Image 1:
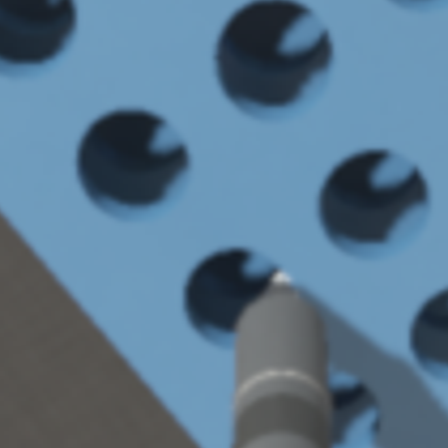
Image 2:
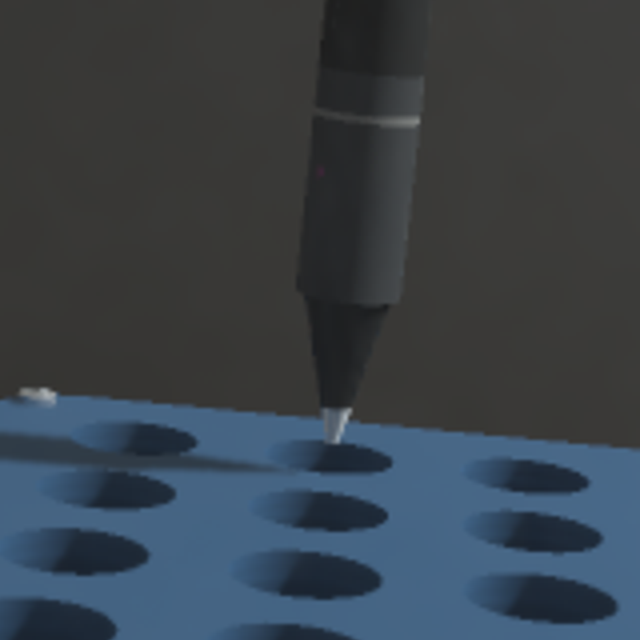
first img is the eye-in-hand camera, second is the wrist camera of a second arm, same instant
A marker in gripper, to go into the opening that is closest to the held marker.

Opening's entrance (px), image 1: [236, 300]
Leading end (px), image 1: [281, 278]
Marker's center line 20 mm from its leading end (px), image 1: [281, 344]
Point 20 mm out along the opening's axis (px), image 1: [234, 369]
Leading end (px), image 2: [331, 443]
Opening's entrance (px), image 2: [328, 457]
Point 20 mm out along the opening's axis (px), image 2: [342, 295]
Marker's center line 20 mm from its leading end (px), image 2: [349, 277]
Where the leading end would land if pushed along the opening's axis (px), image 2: [329, 475]
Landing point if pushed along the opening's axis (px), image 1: [281, 265]
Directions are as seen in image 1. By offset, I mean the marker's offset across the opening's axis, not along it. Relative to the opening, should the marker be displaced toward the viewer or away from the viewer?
Away from the viewer
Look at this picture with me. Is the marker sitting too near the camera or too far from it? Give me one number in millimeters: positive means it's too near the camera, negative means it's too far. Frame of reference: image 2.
+8 mm
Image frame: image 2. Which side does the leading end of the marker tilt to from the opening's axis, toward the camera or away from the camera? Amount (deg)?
0°
